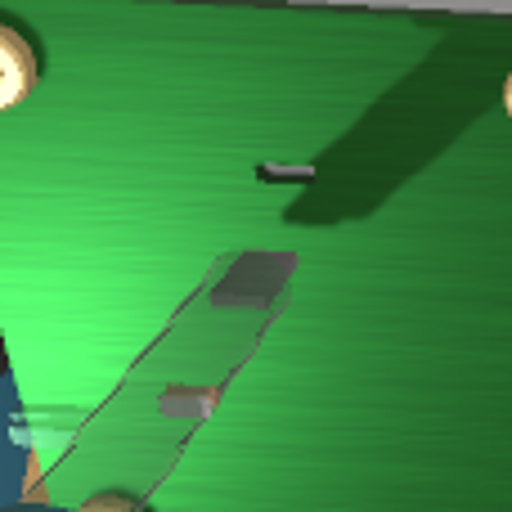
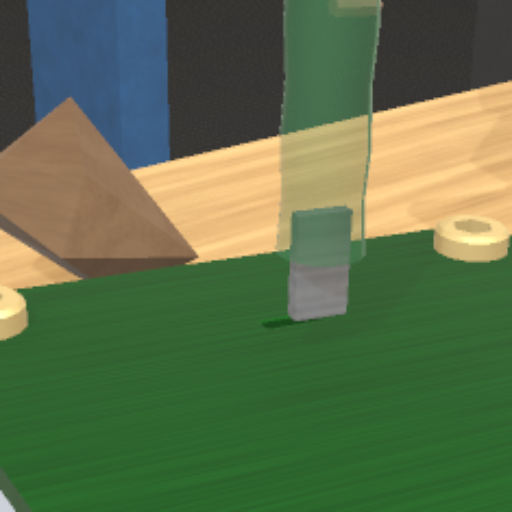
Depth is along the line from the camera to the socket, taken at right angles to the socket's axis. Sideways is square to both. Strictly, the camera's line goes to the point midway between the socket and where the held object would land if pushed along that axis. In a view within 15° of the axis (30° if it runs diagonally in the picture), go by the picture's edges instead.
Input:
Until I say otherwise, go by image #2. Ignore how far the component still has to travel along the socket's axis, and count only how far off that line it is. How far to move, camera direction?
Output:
5.7 mm away from the camera.

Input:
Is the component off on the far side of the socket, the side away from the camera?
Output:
No

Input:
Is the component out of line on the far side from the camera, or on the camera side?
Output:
On the camera side, 5.7 mm.

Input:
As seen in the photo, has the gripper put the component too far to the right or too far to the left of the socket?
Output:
It has put it too far to the right.

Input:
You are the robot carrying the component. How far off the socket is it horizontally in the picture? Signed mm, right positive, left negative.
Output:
+2.0 mm
